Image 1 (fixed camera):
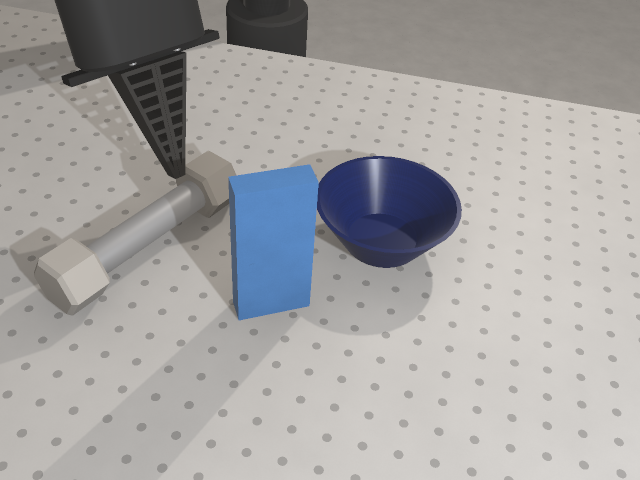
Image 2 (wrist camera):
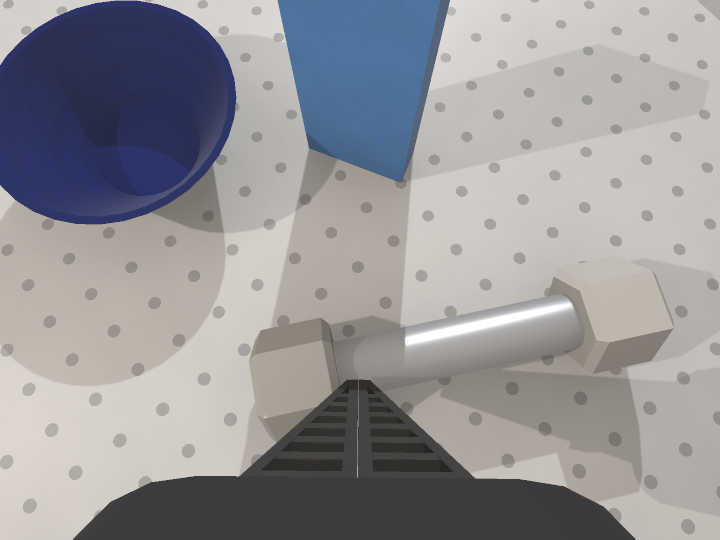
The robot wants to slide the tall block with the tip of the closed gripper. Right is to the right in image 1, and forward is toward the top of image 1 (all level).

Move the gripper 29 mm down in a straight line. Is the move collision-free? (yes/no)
no
